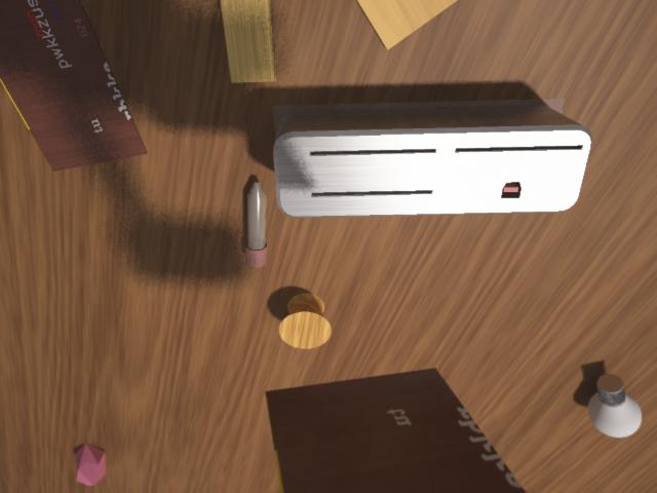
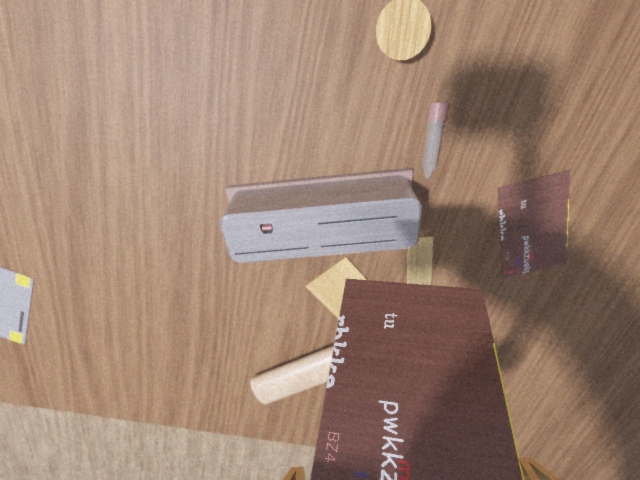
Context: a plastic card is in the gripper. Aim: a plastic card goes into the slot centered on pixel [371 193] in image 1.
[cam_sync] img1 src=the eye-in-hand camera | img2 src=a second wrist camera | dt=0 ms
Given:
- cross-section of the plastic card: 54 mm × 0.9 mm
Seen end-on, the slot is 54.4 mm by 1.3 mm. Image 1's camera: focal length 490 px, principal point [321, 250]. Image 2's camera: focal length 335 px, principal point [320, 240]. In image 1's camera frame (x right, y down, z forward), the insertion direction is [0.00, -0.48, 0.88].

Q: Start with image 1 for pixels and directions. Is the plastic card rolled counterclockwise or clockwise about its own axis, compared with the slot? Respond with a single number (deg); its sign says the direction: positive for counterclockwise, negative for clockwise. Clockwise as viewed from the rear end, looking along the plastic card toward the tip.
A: -1.4

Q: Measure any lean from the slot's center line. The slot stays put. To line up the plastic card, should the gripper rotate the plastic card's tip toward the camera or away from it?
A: Rotate the tip 5.5° toward the camera.

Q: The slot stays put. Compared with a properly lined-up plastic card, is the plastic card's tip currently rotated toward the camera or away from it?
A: The tip is rotated 5.5° away from the camera.

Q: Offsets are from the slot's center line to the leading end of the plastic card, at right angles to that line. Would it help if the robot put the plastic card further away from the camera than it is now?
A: No

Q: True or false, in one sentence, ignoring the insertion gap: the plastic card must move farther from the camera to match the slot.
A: False, it must not move farther from the camera.

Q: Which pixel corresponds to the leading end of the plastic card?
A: [353, 380]

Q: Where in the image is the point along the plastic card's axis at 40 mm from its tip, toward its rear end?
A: [397, 482]

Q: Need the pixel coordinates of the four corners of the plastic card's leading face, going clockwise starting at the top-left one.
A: [269, 390], [431, 368], [431, 370], [269, 392]

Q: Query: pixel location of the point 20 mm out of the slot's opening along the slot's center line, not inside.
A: [376, 211]

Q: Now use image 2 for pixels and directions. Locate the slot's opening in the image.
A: [357, 220]

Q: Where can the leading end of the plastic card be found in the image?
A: [411, 283]

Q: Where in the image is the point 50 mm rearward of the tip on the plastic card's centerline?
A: [413, 408]

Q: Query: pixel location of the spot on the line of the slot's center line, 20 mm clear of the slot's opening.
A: [360, 236]

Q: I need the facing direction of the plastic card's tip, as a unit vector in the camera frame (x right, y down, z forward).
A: [0.19, -0.65, 0.74]

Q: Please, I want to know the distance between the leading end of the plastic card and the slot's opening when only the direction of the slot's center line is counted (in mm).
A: 94.6 mm

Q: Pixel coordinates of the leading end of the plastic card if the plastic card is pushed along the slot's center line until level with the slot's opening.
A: [377, 188]

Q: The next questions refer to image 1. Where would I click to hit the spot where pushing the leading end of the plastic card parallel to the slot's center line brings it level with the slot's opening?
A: [341, 238]
